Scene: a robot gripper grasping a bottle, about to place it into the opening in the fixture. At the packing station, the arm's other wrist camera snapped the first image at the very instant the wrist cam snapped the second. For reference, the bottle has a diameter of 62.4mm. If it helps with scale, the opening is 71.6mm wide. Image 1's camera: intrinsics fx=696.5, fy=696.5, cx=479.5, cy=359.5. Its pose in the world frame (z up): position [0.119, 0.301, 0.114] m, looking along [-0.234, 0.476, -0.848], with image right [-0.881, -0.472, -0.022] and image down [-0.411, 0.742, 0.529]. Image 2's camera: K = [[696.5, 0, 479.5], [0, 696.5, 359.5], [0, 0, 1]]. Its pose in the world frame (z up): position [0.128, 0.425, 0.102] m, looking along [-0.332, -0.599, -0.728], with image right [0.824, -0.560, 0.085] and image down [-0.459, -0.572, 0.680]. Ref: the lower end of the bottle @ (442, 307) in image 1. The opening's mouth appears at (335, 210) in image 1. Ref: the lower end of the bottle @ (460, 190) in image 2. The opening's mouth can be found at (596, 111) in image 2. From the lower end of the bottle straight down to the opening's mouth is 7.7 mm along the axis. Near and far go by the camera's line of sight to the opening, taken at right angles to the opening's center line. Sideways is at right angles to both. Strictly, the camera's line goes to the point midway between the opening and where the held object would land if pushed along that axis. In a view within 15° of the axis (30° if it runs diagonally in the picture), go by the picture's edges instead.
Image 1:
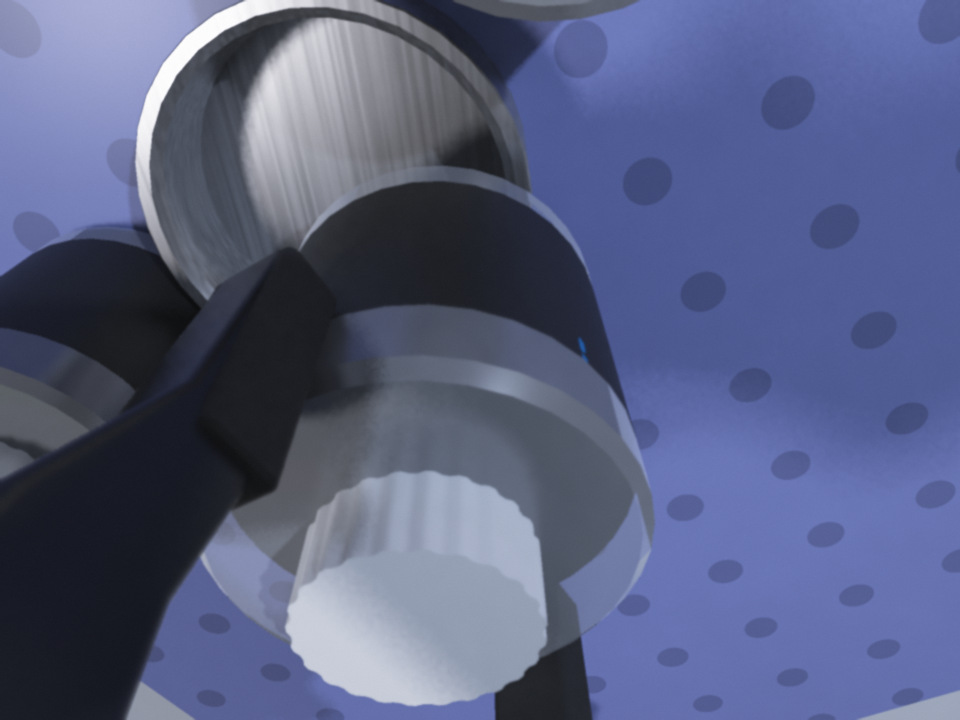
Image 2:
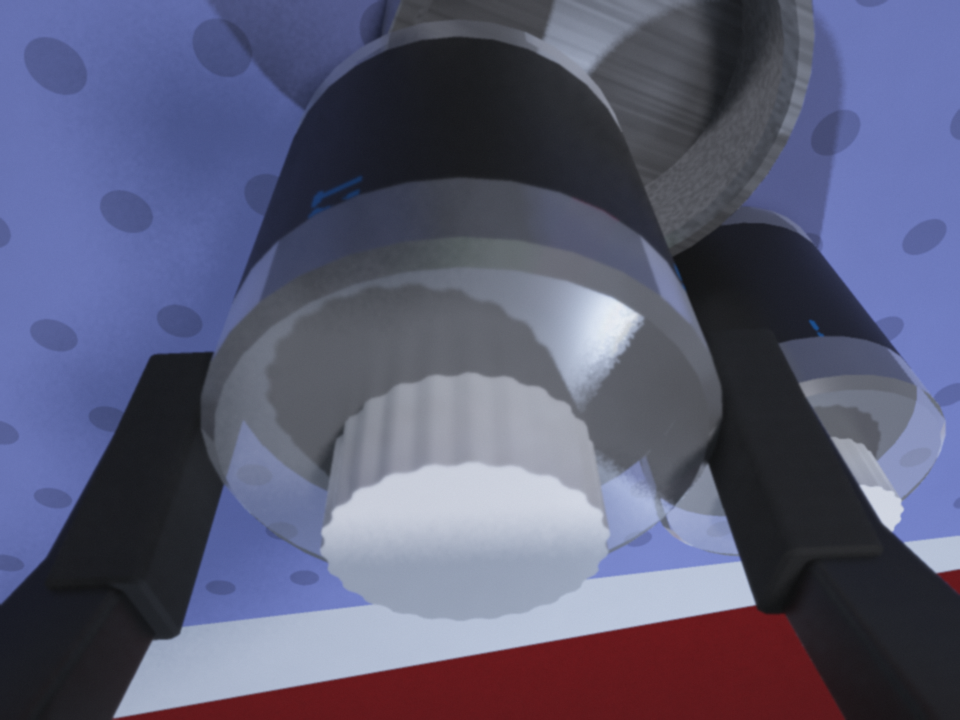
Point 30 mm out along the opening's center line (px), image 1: (300, 270)
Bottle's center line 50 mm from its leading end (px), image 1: (429, 474)
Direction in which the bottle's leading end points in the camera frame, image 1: [-0.01, -0.57, 0.82]
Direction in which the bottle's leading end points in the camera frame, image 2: [-0.03, -0.68, 0.73]
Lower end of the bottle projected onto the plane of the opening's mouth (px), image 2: (457, 171)
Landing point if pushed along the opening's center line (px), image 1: (444, 290)

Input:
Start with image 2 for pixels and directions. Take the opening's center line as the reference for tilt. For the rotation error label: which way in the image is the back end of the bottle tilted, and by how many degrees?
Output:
Left, 3°

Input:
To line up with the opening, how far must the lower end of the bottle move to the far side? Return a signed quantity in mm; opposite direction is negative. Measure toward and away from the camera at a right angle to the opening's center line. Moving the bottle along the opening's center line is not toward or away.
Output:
-2.5

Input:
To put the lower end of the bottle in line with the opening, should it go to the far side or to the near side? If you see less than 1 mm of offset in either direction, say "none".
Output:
Near side

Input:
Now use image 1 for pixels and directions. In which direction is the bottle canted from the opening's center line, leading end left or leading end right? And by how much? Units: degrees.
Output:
Left, 2°
